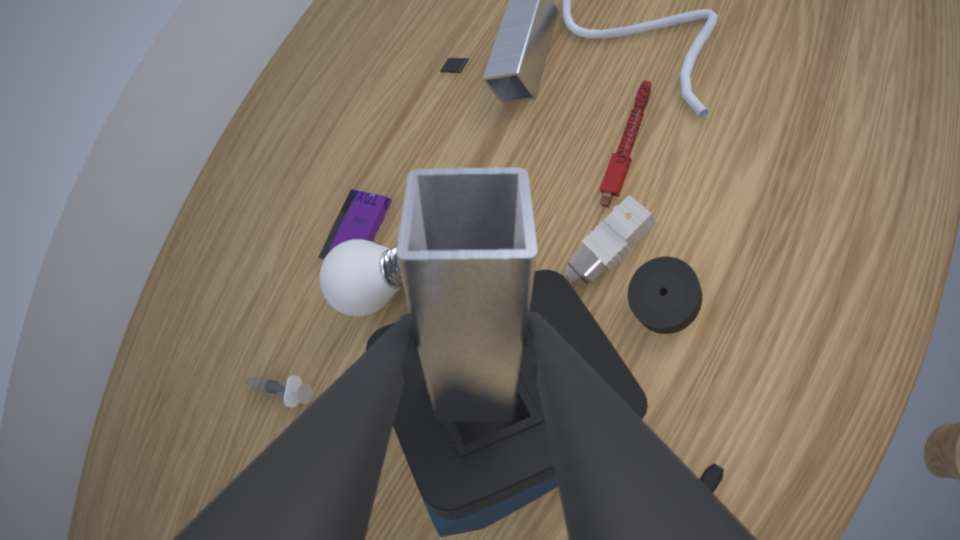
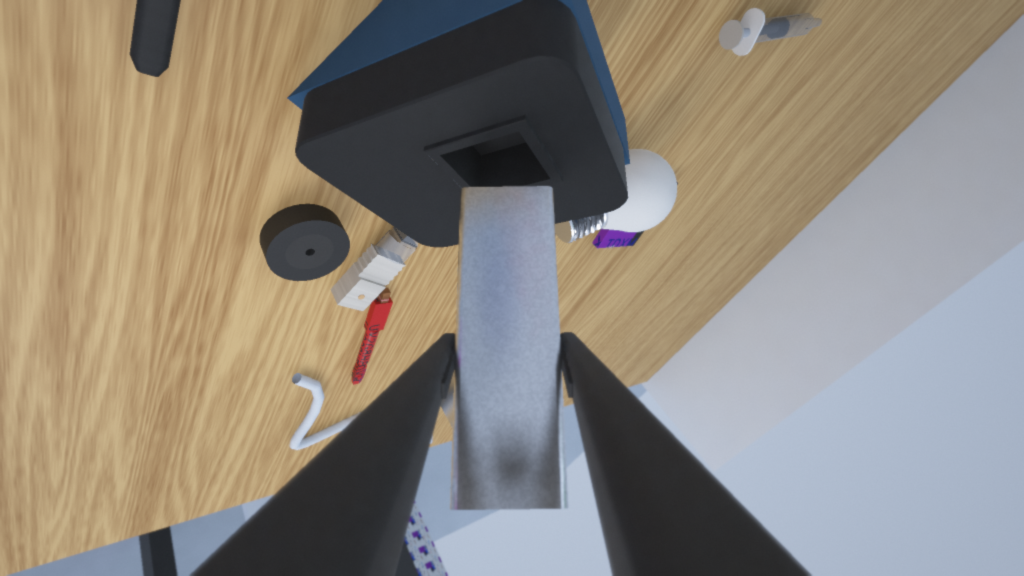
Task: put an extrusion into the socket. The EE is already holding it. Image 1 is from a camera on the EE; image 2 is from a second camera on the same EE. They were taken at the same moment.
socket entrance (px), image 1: x=483, y=400
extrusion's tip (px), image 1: x=474, y=385
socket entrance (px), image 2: x=497, y=167
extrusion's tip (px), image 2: x=507, y=210
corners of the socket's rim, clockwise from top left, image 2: x=439, y=155, x=518, y=131, x=550, y=178, x=480, y=196
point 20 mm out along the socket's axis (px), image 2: x=497, y=216
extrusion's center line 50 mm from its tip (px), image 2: x=508, y=351
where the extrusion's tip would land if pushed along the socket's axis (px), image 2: x=507, y=164
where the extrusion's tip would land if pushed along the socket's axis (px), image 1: x=474, y=404

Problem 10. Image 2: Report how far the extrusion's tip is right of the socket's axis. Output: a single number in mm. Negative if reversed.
3.5

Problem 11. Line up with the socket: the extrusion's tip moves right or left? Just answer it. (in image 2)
left

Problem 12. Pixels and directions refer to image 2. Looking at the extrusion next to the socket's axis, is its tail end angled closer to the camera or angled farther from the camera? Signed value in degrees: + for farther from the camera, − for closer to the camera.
0

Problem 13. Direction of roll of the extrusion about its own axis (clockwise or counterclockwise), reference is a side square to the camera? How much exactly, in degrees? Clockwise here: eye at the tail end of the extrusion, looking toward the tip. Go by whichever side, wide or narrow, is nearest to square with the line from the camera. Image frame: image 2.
counterclockwise, 1 degree

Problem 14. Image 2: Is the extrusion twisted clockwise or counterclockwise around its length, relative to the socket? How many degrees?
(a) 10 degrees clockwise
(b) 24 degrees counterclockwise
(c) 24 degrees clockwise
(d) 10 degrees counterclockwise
c

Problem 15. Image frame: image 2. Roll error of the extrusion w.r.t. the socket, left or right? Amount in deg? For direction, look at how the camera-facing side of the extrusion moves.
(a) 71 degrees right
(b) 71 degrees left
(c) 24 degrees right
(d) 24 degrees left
c

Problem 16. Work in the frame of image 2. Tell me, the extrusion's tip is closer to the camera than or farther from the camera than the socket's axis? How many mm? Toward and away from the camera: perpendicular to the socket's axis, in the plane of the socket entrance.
closer, 1.9 mm

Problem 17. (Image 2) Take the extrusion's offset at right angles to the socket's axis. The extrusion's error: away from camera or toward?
Toward the camera.
